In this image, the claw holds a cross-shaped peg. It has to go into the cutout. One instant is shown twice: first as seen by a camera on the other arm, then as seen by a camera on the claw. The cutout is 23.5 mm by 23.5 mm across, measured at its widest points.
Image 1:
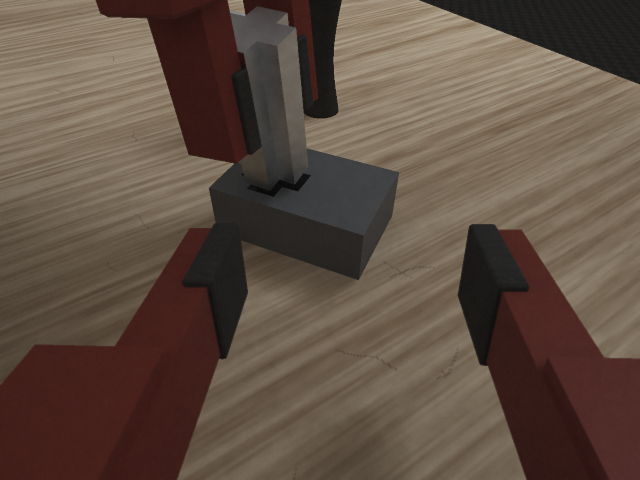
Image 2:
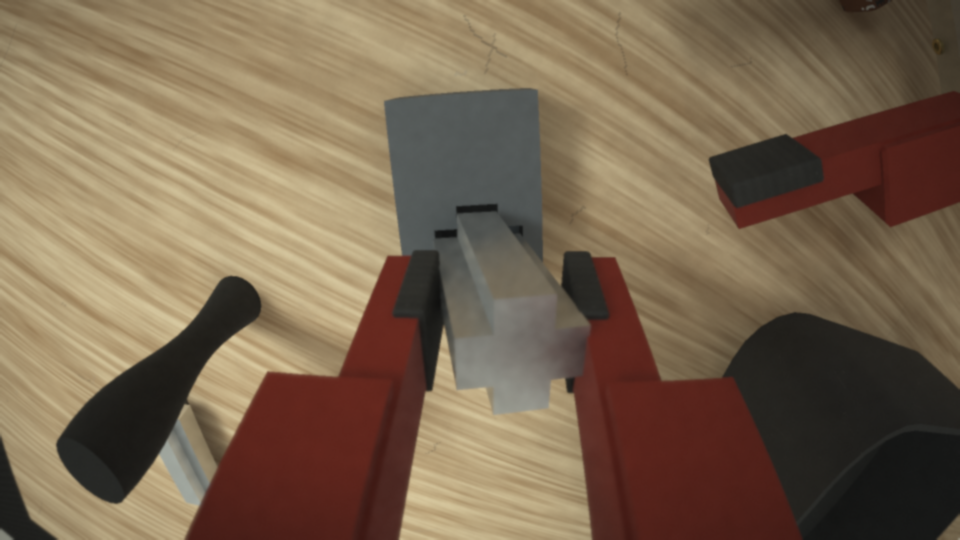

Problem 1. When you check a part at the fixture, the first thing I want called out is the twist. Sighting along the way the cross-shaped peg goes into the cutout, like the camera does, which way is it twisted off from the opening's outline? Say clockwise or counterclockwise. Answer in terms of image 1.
clockwise
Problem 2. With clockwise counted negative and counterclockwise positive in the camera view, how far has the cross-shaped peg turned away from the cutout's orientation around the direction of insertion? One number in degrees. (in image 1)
-3°
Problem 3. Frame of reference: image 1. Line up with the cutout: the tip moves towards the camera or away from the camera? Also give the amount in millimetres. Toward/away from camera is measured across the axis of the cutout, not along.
Towards, 1 mm
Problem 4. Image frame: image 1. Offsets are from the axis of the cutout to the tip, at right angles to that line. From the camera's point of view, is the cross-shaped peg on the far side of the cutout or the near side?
The far side
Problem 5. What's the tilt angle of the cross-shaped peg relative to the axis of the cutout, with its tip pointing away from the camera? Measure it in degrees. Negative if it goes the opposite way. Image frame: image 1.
9
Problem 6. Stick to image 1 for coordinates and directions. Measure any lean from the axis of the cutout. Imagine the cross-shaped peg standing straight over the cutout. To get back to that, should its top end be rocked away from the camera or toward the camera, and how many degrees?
Away from the camera, 9 degrees.
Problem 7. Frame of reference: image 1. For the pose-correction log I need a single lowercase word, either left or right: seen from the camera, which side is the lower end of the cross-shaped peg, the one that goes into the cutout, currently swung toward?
right
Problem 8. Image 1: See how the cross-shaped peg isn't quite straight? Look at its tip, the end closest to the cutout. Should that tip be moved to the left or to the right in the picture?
Left
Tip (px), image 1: (274, 166)
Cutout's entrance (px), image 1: (275, 175)
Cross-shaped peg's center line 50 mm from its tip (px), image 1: (251, 32)
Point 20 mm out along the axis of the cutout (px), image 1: (272, 126)
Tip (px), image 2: (477, 254)
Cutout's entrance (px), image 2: (479, 247)
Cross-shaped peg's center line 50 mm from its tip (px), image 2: (522, 355)
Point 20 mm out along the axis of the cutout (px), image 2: (478, 277)
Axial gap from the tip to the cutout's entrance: 3 mm
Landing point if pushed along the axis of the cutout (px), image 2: (477, 249)
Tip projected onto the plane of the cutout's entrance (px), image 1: (274, 173)
